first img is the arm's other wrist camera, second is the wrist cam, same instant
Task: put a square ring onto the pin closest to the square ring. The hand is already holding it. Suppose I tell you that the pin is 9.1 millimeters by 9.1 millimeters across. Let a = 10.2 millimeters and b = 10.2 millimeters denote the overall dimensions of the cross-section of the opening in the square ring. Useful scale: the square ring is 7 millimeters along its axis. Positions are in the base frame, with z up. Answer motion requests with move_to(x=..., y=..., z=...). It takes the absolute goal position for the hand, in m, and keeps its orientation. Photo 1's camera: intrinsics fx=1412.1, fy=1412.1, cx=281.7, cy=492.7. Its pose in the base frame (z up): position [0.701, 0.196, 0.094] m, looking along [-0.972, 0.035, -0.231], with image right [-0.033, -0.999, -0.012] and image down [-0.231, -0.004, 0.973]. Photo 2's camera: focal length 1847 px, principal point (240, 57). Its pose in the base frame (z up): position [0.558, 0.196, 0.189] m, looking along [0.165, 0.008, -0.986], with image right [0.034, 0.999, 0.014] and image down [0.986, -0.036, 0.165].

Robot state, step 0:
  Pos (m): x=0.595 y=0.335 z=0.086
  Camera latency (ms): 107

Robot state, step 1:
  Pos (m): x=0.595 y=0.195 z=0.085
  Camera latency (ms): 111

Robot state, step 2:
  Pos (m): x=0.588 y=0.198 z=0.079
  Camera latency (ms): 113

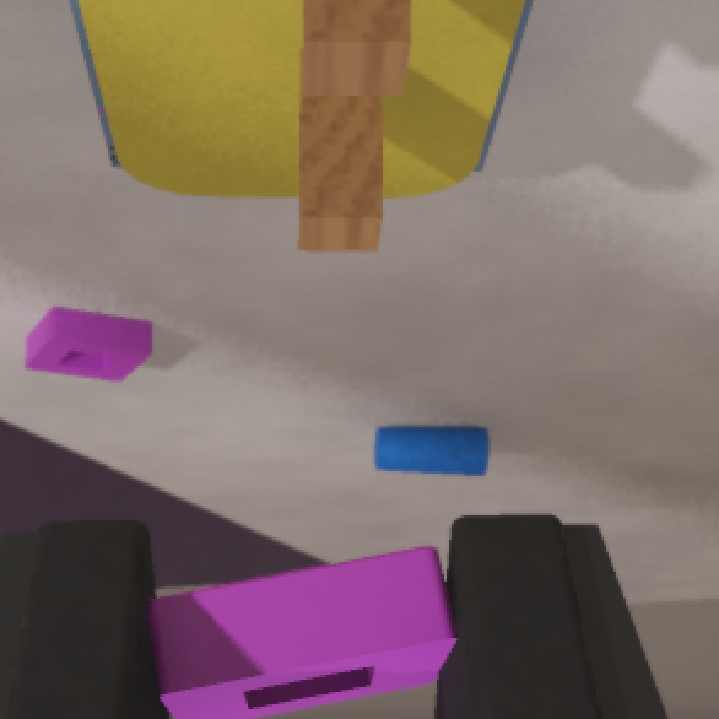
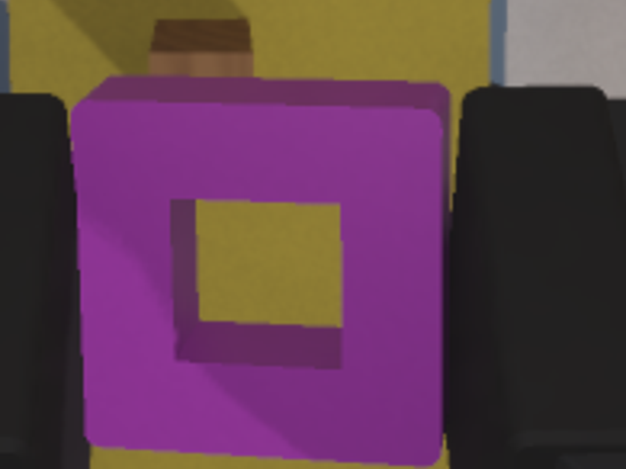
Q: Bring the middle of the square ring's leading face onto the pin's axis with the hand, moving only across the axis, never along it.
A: move_to(x=0.588, y=0.193, z=0.079)
